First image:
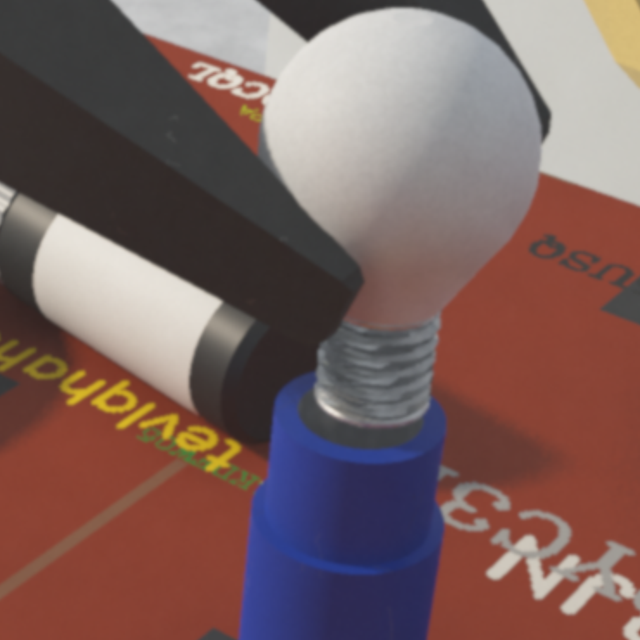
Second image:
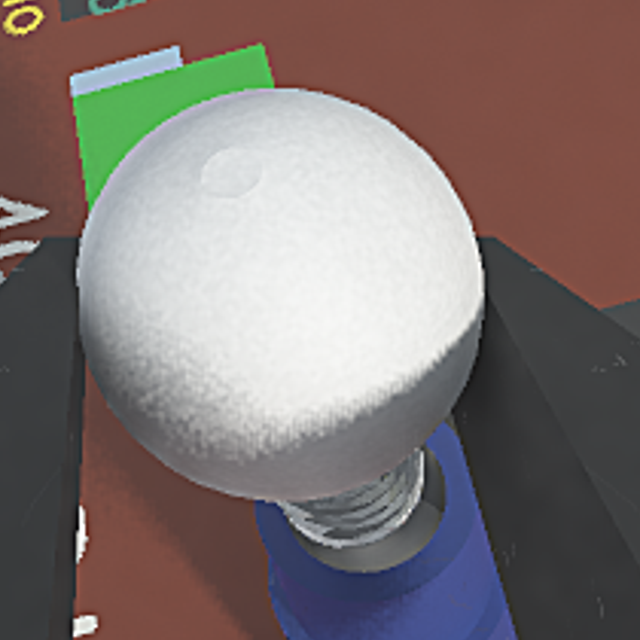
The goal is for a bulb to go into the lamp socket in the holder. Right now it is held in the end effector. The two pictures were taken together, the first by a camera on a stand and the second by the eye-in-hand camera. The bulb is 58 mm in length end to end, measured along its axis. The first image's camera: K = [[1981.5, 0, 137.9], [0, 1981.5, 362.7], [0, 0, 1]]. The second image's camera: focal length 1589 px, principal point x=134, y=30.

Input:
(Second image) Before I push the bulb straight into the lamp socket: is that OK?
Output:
Not yet. Shift the bulb 1.0 mm to the right and 1.0 mm nearer to the camera. Then guide it straight in.
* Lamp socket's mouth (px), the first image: x=360, y=413
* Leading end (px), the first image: x=371, y=400
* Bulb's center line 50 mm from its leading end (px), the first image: x=406, y=74
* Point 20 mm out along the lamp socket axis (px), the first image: x=375, y=294
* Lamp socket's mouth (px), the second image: x=363, y=493
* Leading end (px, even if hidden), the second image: x=349, y=478
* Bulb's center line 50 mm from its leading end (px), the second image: x=251, y=223
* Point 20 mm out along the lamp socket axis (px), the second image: x=334, y=400
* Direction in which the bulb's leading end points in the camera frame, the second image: [0.27, 0.65, 0.71]
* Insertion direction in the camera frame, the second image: [0.25, 0.68, 0.69]
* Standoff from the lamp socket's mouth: 2.3 mm
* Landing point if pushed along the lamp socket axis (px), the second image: x=352, y=488
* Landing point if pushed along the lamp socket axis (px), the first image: x=369, y=413
